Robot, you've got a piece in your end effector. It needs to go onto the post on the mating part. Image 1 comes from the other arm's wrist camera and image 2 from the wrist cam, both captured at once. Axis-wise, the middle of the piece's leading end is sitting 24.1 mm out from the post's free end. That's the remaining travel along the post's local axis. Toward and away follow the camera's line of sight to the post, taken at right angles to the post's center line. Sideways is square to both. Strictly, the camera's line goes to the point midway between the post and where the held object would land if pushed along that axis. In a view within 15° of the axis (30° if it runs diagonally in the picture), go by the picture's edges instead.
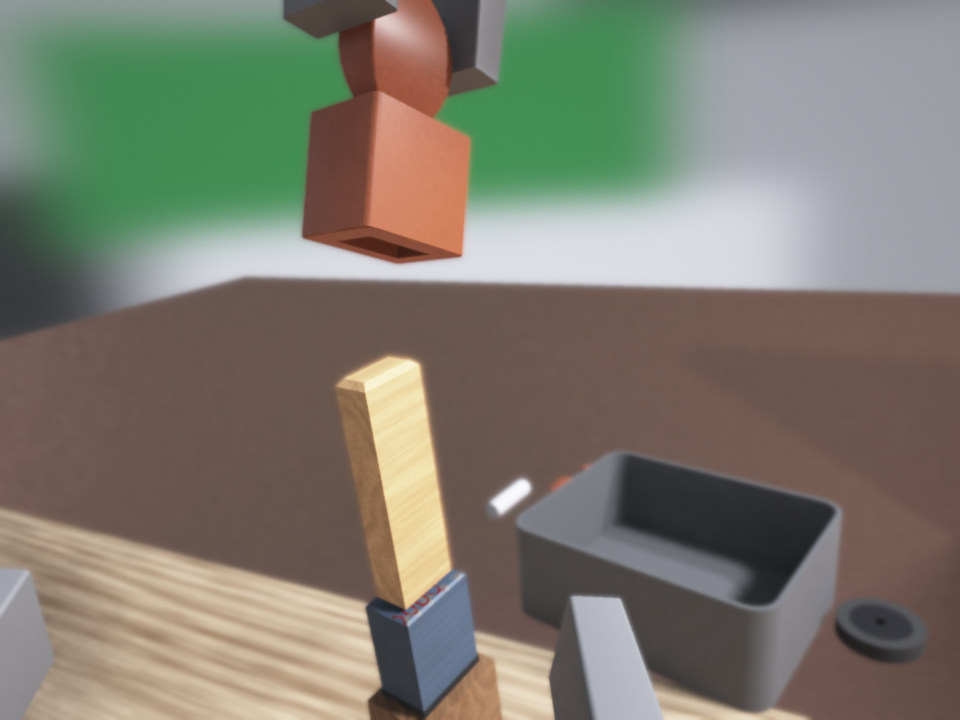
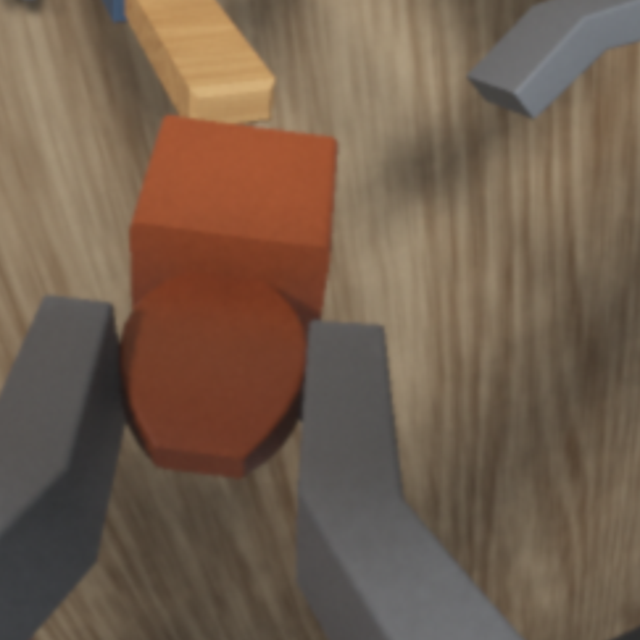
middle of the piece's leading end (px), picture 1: [384, 248]
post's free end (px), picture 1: [376, 368]
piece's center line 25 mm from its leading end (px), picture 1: [392, 126]
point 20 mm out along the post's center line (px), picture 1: [360, 275]
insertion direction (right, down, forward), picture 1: [0.11, 0.93, 0.36]
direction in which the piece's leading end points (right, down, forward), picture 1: [-0.06, 1.00, -0.05]
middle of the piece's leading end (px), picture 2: [246, 175]
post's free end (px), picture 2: [234, 108]
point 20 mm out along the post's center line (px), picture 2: [272, 165]
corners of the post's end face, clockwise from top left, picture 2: [199, 97], [269, 89], [268, 118], [198, 127]
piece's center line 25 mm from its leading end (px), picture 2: [226, 287]
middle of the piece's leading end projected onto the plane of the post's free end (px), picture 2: [202, 104]
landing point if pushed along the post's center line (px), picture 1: [402, 360]
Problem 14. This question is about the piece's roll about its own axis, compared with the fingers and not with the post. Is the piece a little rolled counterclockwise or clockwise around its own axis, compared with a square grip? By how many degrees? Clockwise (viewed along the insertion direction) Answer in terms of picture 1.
4 deg clockwise
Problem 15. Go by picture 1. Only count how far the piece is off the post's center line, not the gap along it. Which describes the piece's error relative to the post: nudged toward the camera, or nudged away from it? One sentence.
It's nudged away from the camera.
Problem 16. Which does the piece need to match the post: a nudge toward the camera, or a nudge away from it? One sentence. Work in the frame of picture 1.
It needs a nudge toward the camera.
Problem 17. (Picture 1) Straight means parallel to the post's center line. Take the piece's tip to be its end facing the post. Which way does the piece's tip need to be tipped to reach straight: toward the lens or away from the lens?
Away from the lens, by 23°.
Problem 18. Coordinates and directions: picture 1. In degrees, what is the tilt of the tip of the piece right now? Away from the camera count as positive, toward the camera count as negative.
-23°
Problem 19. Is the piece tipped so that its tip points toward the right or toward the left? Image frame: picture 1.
Its tip points toward the left.
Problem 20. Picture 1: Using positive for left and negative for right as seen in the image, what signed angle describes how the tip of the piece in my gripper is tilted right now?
13°
